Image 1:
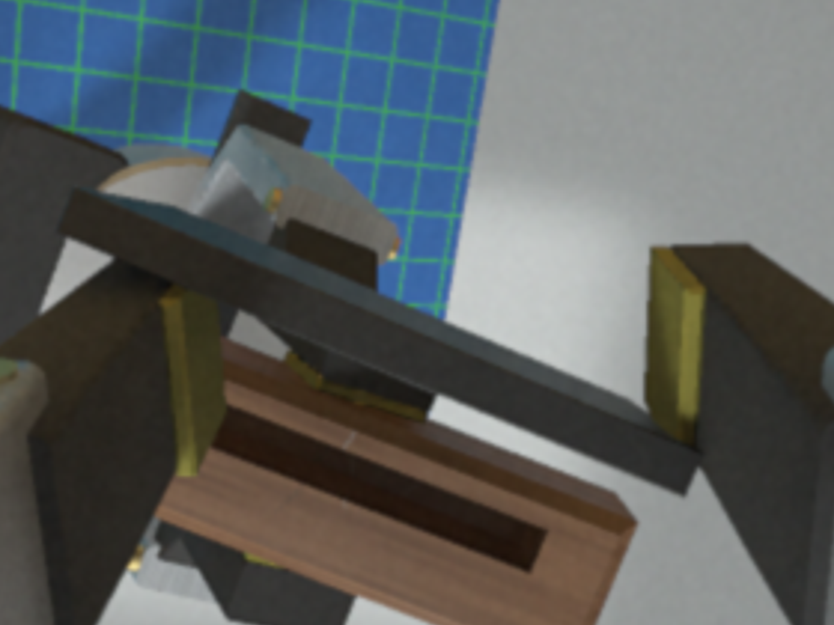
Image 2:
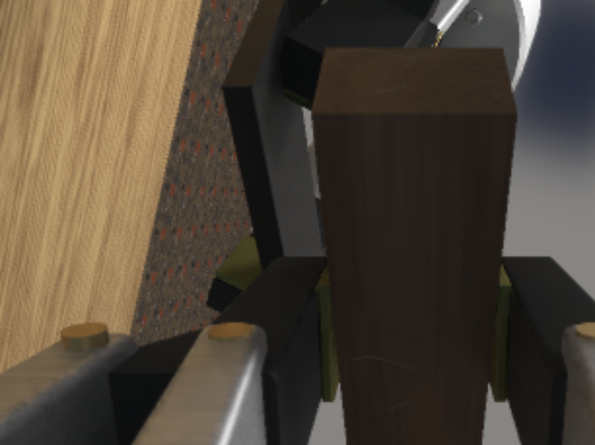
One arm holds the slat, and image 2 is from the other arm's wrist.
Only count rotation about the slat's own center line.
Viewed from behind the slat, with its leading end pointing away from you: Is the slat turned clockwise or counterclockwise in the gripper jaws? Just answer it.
Clockwise
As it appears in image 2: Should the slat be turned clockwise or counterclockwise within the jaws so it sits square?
Clockwise
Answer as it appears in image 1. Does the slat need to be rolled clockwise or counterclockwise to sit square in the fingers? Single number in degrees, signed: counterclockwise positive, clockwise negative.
24.3
